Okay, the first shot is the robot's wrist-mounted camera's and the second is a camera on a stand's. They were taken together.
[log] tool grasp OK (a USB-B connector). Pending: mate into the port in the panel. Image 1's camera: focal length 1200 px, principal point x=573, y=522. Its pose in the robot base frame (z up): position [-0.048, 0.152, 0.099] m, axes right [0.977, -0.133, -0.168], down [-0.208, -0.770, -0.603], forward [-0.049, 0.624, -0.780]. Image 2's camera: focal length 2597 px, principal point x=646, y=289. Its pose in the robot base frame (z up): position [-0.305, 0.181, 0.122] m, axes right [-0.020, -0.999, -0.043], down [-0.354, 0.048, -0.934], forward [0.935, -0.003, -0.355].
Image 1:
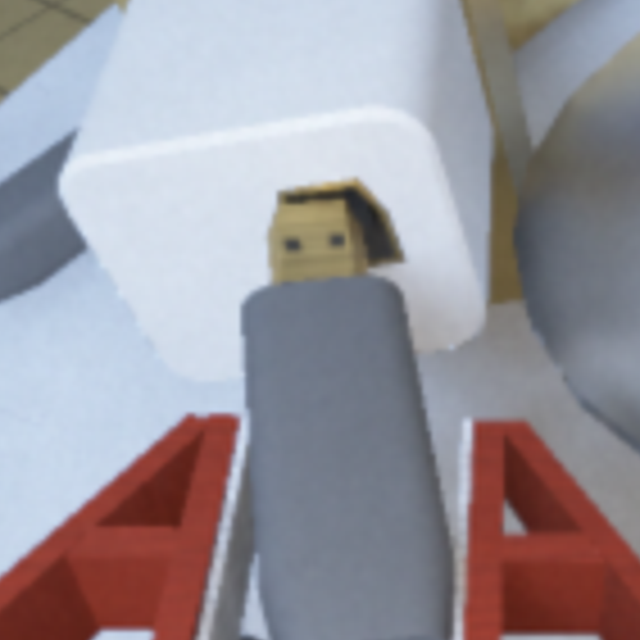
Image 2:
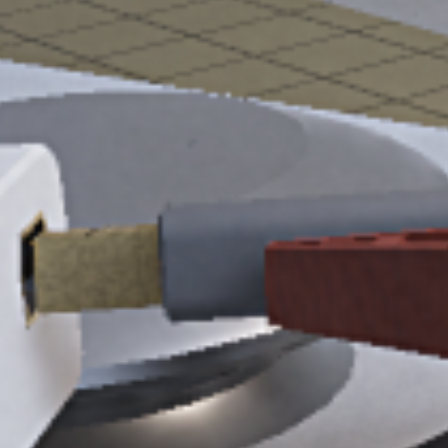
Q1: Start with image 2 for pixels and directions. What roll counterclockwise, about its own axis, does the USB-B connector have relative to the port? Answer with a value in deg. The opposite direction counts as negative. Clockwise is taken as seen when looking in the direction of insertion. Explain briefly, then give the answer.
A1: Across its tip, its midline runs from x=36, y=234 to x=43, y=308
Matched to the port, that would run from x=35, y=236 to x=44, y=306
So it's rolled about 13° clockwise
Final answer: -13
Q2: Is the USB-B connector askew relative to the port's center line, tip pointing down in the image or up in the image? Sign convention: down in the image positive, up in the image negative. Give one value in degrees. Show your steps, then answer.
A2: Tip at x=39, y=271
20 mm back along its center line: x=248, y=258
If it were straight, that would be at x=243, y=269
The difference has a component of 11.6 px up in the image
At about 10.28 px/mm, that's 11.6 / 10.28 = 1.1 mm
Its back end leans asin(1.1 / 20) = 3° that way, so its tip points down in the image
Final answer: 3
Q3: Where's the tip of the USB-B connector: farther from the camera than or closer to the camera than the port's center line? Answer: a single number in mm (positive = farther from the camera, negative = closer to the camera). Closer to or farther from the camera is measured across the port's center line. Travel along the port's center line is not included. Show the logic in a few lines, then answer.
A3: Image 2: tip at x=39, y=271, port at x=36, y=266
Image 1: tip at x=314, y=236, port at x=335, y=228
Let g be the gap along the axis, d the offset away from image 2's camera, and s the offset downward in image 2
s ≈ 0.5 mm
In image 2 it looks 0.3 mm out along the axis: 0.95 g + 0.33 d = 0.3
In image 1 it looks -1.6 mm across the axis (right is positive): 1.0 d + 0.09 s = -1.6
Solving: g = 0.9 mm, d = -1.6 mm
Final answer: -1.6
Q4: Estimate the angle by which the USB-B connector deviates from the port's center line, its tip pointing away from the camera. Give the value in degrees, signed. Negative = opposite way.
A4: -11
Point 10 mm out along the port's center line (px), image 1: x=323, y=307
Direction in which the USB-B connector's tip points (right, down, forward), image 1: [-0.21, -0.76, 0.62]
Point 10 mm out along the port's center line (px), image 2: x=137, y=265
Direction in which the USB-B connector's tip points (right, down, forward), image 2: [-0.99, 0.07, -0.08]
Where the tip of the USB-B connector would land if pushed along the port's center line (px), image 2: x=31, y=271
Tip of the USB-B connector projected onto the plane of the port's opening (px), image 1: x=315, y=230
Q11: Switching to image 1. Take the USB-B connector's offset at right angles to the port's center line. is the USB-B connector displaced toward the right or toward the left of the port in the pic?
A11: toward the left
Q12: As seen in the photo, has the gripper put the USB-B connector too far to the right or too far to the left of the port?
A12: It has put it too far to the left.
